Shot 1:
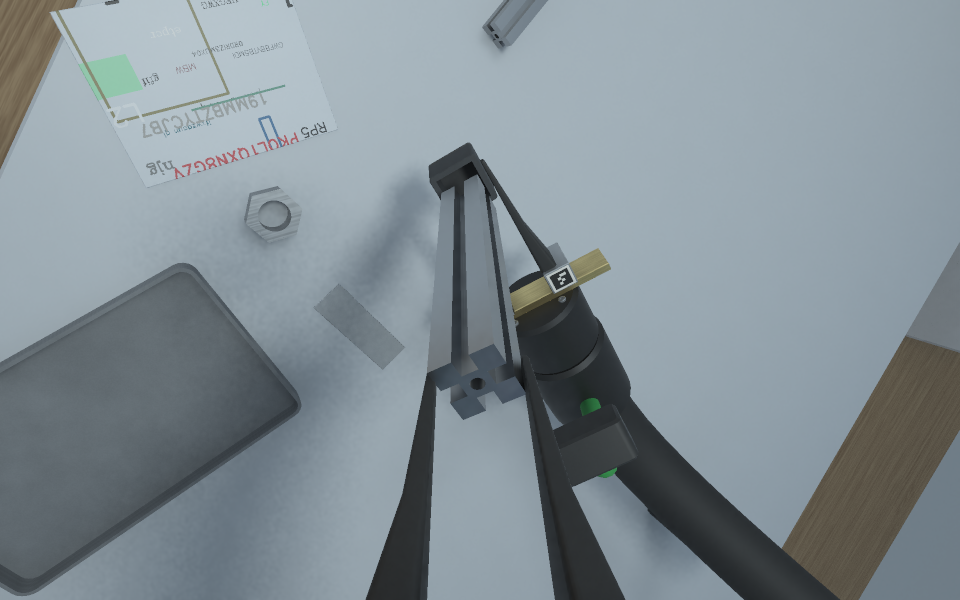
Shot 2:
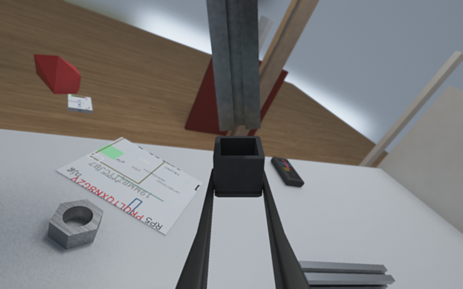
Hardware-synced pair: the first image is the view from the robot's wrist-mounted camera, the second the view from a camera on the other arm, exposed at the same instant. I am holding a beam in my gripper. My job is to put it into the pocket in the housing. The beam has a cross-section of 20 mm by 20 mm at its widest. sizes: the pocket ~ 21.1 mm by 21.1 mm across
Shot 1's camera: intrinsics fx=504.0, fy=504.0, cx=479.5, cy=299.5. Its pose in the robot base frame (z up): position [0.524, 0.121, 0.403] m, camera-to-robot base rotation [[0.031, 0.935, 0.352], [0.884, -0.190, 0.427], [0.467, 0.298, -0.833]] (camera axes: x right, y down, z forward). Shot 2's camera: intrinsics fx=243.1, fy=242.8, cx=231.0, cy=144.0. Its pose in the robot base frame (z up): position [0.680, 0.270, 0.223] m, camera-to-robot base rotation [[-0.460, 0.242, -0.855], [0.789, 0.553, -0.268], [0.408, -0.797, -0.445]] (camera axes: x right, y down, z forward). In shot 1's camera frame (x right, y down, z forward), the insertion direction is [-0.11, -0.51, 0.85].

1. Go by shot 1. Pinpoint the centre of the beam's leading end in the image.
[468, 200]

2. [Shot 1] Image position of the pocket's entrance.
[464, 188]

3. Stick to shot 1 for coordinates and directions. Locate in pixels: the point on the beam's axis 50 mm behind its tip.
[471, 245]

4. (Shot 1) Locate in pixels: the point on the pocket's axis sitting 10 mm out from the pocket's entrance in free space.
[465, 195]

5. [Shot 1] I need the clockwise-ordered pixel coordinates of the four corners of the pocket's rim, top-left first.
[436, 181], [471, 161], [491, 195], [456, 215]

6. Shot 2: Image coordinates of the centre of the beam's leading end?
[239, 122]

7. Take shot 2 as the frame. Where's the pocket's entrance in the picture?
[238, 146]

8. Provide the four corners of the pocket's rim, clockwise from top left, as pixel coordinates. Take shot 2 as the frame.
[220, 138], [255, 138], [259, 155], [218, 155]

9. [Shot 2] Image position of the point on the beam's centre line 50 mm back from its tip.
[232, 15]

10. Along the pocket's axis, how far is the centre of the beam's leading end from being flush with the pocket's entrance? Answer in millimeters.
15 mm

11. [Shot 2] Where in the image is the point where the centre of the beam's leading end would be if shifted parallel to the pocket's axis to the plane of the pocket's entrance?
[239, 147]

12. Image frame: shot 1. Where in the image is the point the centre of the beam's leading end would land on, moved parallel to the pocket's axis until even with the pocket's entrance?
[466, 191]

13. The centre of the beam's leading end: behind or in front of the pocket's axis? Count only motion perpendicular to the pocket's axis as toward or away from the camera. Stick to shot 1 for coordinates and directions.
Behind

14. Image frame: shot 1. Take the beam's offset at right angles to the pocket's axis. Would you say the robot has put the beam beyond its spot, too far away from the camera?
Yes

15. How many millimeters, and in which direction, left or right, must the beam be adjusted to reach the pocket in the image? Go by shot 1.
1 mm, left

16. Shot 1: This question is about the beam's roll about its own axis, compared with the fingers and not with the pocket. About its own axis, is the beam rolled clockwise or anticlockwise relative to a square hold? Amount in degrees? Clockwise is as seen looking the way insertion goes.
Anticlockwise, 28 degrees

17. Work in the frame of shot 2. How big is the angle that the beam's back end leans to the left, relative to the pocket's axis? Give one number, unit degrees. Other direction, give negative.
4
